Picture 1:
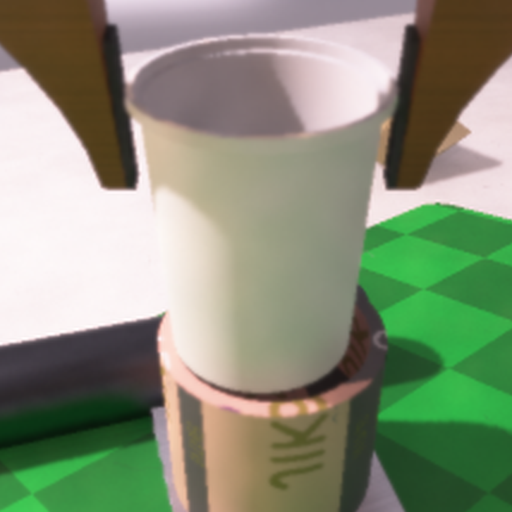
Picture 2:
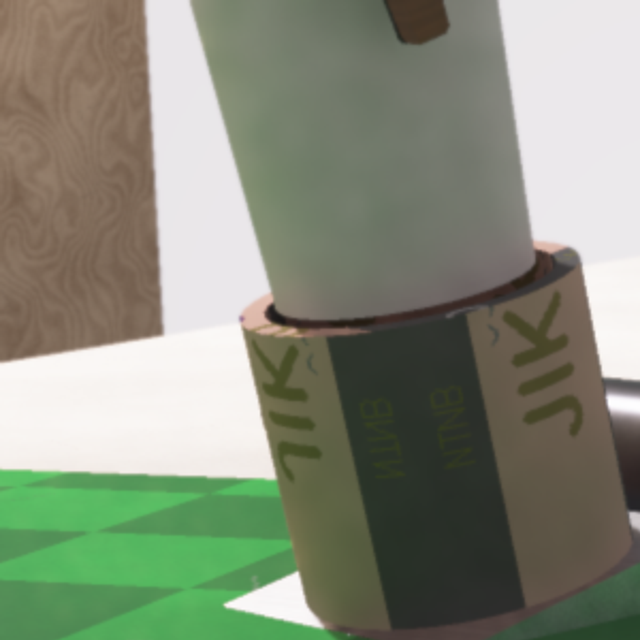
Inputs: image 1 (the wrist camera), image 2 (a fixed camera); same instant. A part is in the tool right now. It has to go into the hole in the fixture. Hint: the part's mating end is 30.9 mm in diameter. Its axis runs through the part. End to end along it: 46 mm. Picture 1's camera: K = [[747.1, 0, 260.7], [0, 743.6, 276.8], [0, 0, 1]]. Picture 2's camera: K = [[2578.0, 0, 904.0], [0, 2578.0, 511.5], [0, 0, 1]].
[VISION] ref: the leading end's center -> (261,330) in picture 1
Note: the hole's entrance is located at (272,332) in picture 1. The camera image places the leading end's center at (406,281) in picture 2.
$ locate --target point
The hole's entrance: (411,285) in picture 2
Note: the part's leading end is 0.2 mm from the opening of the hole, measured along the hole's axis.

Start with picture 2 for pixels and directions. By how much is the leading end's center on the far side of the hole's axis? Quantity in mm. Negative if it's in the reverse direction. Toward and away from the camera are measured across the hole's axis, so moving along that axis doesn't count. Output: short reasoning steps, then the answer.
Picture 2: leading end at (406,281), hole at (411,285)
Picture 1: leading end at (261,330), hole at (272,332)
Let g be the gap along the axis, d the offset away from picture 2's camera, and s the offset to the right in picture 2
s ≈ -0.5 mm
In picture 2 it looks 0.6 mm out along the axis: 0.98 g + 0.21 d = 0.6
In picture 1 it looks -2.1 mm across the axis (right is positive): -0.93 d + 0.36 s = -2.1
Solving: g = 0.2 mm, d = 2.1 mm
So: 2.1
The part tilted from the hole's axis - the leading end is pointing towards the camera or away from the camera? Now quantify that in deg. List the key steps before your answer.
If it were straight, the part would be seen about 78° from end-on
It's seen about 78° from end-on
Its tail end leans 78 - 78 = 0°
So: 0 degrees
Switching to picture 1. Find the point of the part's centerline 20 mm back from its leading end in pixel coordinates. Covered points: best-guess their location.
(261,236)
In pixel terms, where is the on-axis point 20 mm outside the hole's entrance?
(274,238)
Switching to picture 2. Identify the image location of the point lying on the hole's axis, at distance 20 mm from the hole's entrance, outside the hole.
(375,118)
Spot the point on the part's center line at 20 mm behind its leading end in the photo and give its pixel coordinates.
(371,115)
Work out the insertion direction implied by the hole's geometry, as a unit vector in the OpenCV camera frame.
[0.14, 0.93, 0.33]
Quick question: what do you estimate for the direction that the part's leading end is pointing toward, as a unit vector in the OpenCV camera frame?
[0.14, 0.93, 0.33]
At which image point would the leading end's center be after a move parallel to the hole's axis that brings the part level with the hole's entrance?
(406,282)
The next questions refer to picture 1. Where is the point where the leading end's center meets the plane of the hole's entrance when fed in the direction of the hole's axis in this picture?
(261,330)
